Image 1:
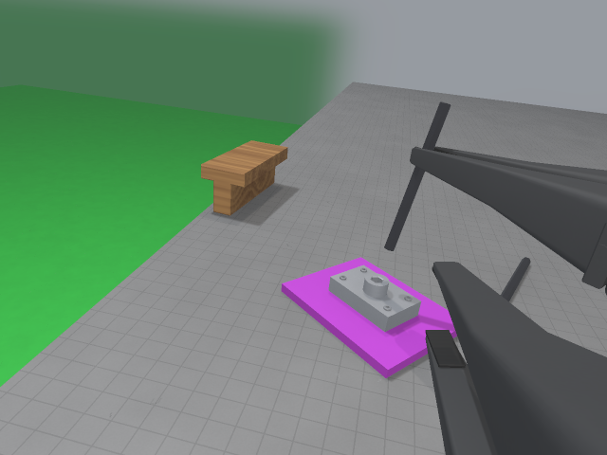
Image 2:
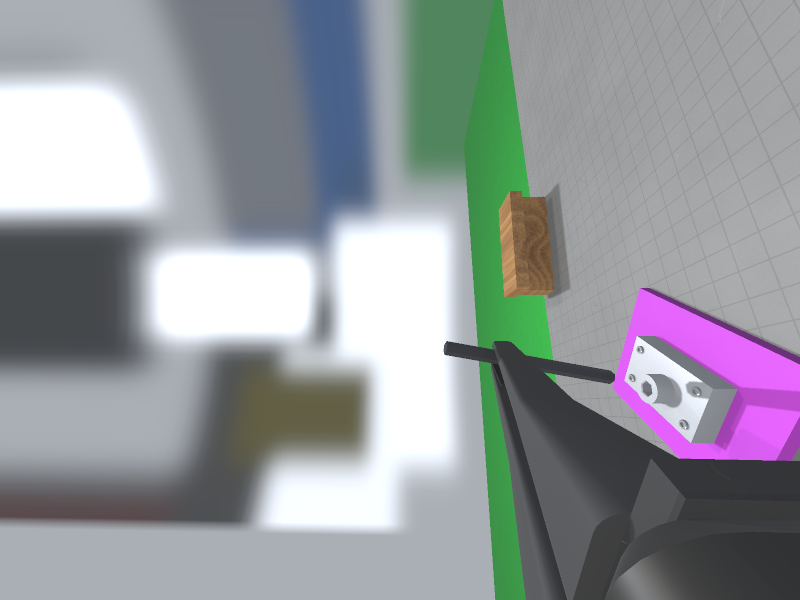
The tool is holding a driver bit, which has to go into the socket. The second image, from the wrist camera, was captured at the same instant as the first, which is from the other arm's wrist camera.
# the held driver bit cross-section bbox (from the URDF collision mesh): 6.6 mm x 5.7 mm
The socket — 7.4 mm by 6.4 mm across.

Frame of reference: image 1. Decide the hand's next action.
Swing the driver bit's rear end 9 deg left and 9 deg toward the camera, pivoting on its tip. Shift the driver bit 3 mm left and 5 mm toward the camera. Then slide it straight in.
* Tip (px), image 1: [388, 249]
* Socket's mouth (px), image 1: [377, 279]
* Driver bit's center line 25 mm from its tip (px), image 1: [404, 209]
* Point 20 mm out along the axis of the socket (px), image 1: [382, 249]
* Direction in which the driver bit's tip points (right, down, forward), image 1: [-0.29, 0.91, 0.31]
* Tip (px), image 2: [611, 377]
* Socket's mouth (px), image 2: [646, 388]
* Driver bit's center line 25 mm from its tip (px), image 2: [563, 368]
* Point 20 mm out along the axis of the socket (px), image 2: [605, 388]
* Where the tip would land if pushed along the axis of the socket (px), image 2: [648, 377]
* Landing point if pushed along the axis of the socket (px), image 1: [383, 276]
